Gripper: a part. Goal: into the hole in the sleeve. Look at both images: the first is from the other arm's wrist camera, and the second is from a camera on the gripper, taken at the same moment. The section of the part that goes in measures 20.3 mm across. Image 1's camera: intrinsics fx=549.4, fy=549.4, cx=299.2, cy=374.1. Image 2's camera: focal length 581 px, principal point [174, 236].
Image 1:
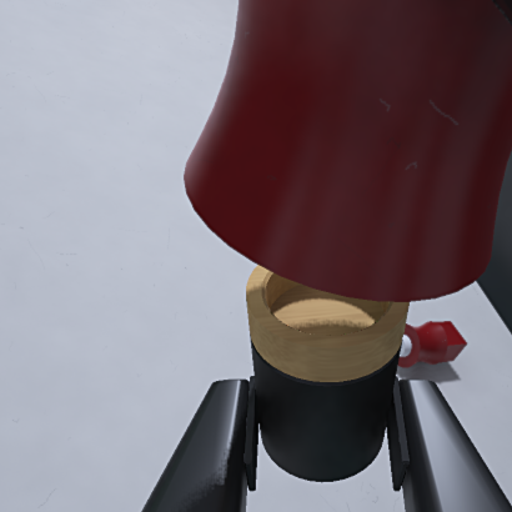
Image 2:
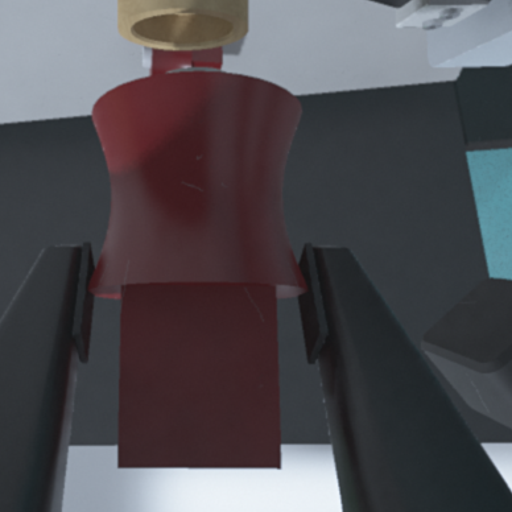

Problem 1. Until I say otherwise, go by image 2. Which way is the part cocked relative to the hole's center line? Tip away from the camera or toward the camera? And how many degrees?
away, 13 deg

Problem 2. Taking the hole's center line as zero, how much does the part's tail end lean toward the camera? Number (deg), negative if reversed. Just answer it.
+13
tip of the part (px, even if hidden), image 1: [330, 239]
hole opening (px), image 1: [327, 288]
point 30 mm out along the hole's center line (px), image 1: [335, 97]
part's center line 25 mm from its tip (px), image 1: [387, 52]
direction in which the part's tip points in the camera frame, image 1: [-0.21, 0.66, 0.72]
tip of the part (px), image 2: [195, 87]
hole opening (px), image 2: [183, 31]
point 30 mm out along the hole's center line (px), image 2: [182, 178]
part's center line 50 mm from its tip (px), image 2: [197, 333]
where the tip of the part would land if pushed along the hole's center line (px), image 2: [196, 32]
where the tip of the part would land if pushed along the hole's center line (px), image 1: [327, 299]
